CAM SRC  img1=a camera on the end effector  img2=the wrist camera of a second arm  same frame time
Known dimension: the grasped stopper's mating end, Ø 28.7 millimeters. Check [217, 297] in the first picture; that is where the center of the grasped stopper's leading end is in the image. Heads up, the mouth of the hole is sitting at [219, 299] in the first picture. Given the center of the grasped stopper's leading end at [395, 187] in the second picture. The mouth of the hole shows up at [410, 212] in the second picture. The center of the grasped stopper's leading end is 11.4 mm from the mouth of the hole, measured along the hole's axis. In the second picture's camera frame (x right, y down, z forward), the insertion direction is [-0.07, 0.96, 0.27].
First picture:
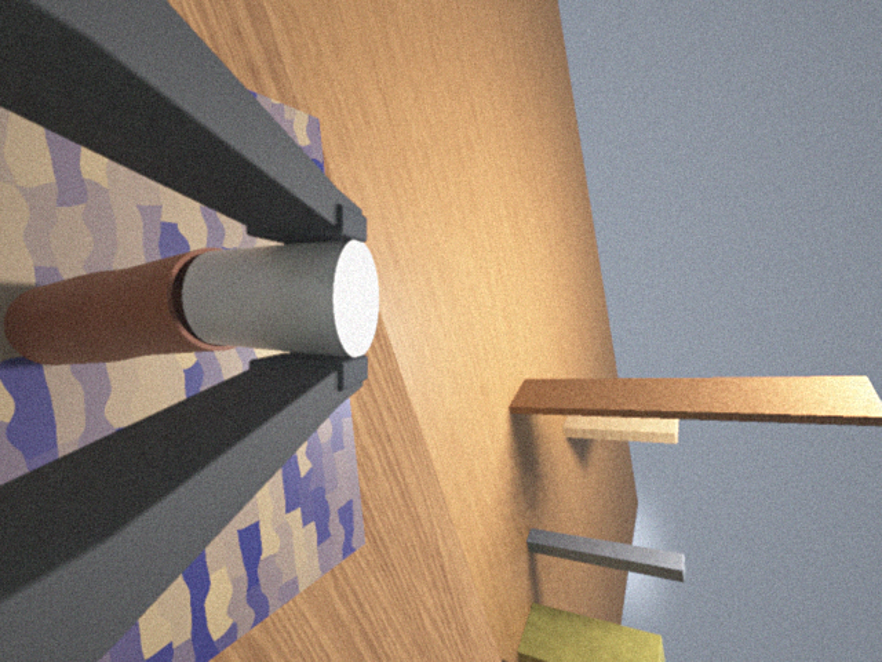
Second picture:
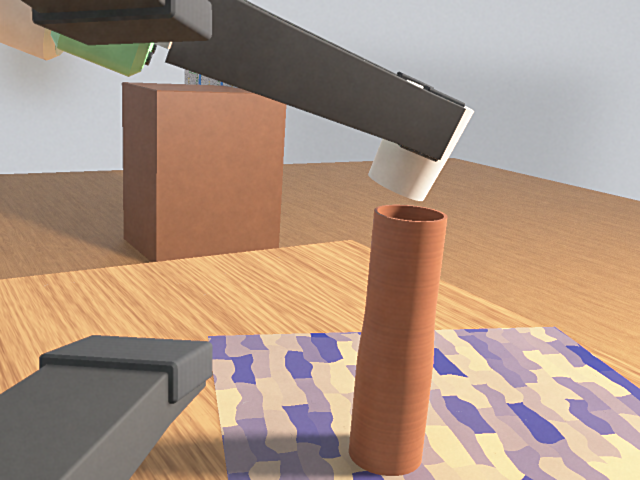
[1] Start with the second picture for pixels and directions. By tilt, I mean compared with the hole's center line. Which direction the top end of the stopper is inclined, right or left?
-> It is inclined to the right.
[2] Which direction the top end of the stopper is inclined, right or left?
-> It is inclined to the right.
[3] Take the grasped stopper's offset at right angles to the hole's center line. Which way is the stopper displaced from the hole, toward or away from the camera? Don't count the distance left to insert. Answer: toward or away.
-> toward
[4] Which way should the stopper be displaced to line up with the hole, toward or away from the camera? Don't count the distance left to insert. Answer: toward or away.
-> away
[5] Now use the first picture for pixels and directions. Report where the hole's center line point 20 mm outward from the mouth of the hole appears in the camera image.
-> [262, 292]
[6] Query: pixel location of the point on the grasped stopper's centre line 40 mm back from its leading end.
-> [351, 299]
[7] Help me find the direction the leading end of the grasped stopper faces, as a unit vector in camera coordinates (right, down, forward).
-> [-0.98, -0.02, 0.20]
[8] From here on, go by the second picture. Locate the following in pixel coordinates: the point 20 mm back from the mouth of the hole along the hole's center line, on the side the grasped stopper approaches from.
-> [415, 167]
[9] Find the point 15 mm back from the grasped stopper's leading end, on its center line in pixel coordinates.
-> [411, 155]
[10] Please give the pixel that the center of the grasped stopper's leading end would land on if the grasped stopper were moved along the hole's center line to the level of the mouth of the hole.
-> [393, 212]
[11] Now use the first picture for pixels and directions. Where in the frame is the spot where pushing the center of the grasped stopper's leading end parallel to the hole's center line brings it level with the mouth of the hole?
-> [194, 301]
